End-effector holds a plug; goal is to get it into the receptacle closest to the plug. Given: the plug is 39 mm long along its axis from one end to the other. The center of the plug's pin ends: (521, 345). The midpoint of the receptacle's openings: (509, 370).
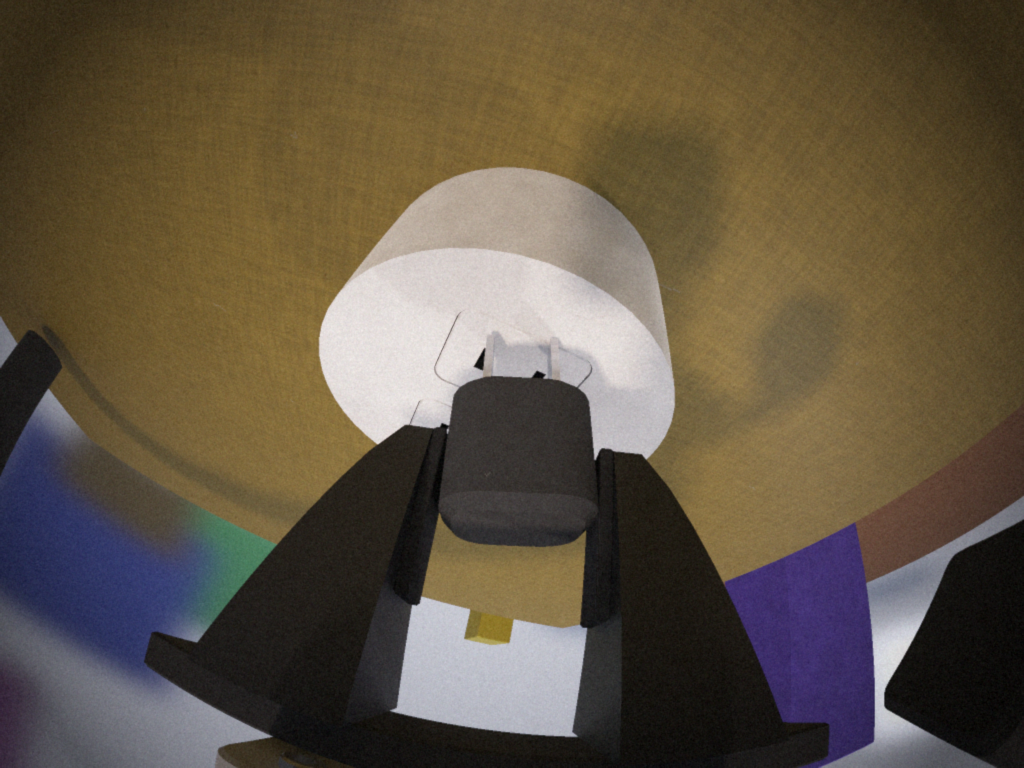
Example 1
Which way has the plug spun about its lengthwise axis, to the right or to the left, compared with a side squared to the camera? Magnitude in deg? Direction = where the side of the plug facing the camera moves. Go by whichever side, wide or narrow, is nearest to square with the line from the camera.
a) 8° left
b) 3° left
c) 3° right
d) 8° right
c
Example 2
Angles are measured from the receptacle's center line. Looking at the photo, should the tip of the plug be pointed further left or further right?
It should be pointed further right.
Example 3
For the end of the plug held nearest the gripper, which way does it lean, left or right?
right
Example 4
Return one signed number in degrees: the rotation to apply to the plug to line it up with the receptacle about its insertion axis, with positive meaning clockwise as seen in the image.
21
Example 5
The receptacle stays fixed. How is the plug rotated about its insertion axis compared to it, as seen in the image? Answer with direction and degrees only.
counterclockwise 21 degrees
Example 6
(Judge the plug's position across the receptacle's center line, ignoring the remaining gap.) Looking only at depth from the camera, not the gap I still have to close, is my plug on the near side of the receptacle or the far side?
It's on the near side.
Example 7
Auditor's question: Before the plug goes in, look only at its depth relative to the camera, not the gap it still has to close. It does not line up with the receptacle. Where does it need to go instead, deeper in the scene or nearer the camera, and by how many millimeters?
Deeper in the scene, 9.5 mm
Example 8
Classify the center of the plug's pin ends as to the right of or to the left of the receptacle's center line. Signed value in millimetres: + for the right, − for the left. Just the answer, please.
+1.4
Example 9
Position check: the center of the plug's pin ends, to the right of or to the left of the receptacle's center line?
Right
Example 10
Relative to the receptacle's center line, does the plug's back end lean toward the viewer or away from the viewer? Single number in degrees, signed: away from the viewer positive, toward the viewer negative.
+1
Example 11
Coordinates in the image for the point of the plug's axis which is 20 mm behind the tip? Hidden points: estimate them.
(519, 427)
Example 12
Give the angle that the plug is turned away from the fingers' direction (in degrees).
5
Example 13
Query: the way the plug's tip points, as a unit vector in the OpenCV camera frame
[0.03, -0.77, 0.63]
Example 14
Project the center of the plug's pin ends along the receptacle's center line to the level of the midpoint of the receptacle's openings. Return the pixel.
(522, 342)
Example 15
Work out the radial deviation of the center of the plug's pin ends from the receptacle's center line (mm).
9.6
